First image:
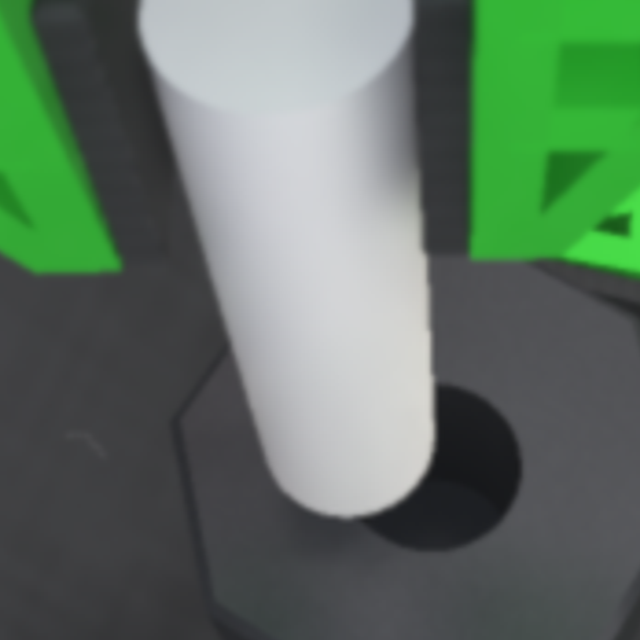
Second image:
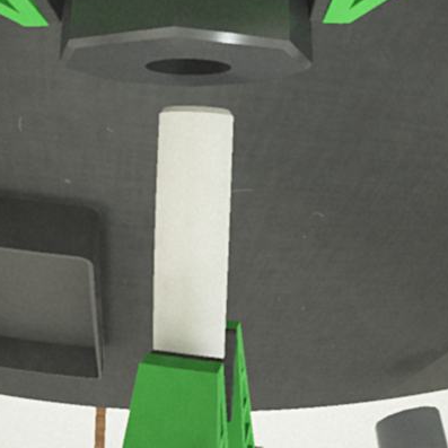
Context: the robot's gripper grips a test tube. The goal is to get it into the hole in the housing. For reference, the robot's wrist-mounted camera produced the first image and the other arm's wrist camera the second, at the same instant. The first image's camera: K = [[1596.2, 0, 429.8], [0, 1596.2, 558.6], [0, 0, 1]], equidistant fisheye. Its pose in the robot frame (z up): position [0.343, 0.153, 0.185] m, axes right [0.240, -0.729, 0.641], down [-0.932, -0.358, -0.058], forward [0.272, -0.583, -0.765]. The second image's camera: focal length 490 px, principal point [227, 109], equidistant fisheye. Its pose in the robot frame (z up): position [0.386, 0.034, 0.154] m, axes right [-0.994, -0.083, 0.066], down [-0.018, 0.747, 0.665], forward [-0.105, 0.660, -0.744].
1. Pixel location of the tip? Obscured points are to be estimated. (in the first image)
[349, 441]

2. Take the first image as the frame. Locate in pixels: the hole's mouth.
[432, 466]

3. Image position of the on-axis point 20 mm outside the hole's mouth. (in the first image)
[427, 364]

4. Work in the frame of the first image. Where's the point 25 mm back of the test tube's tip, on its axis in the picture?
[322, 284]

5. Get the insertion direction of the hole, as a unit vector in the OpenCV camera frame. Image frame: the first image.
[0.02, 0.28, 0.96]

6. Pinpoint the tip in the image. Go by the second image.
[196, 109]

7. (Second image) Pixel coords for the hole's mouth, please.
[188, 67]

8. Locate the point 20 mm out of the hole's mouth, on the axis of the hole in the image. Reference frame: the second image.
[186, 191]

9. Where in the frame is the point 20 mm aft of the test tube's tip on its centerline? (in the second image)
[192, 225]

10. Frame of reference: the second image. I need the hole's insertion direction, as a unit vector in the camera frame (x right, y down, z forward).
[0.01, -0.99, 0.11]

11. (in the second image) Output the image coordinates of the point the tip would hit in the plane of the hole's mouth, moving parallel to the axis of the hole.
[197, 74]

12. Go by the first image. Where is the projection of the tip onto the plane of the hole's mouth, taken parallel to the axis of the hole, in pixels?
[354, 469]

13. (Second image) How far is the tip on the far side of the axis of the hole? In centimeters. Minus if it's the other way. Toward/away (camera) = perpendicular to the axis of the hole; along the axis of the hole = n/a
0.59

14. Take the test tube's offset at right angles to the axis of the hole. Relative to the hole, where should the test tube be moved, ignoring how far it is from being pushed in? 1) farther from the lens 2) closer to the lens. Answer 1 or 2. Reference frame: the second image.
2
